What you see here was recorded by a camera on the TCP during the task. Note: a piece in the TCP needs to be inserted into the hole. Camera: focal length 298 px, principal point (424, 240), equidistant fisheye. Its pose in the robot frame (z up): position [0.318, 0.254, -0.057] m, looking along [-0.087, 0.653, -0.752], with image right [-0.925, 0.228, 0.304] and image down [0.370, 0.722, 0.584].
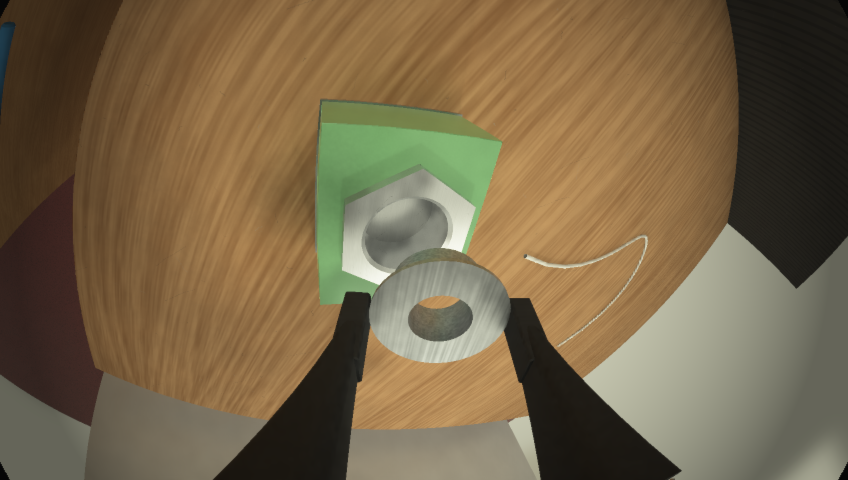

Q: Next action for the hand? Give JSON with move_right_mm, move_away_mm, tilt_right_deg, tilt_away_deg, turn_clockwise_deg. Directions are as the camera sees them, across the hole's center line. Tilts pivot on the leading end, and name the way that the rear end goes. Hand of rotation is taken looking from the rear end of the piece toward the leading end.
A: {"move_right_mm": -2.4, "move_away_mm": -0.9, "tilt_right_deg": 13, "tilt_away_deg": 13, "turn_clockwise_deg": 0}
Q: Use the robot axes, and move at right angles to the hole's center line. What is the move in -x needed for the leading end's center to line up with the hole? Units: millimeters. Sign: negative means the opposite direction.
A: -2
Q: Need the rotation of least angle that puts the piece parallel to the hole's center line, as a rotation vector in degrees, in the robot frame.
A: [-12, -14, 0]
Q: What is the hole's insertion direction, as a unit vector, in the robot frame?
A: [0.00, 0.00, -1.00]
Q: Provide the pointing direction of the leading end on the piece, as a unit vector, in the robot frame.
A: [-0.24, 0.21, -0.95]
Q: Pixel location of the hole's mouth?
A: (408, 238)
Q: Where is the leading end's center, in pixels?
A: (437, 287)
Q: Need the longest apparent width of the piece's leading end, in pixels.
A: 93 px
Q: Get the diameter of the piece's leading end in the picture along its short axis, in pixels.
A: 72 px
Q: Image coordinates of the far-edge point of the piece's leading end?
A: (449, 318)
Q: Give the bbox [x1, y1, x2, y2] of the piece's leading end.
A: [391, 247, 483, 320]
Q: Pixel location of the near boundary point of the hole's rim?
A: (393, 205)
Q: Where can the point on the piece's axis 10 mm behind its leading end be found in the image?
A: (439, 303)
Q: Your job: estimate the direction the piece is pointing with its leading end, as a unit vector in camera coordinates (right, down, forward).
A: [-0.02, -0.49, 0.87]
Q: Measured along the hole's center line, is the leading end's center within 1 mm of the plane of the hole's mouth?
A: no
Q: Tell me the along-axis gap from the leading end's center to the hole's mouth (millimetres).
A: 37 mm
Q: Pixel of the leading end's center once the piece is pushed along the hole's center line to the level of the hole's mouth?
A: (413, 238)
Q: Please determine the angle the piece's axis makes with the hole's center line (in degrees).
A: 18 deg
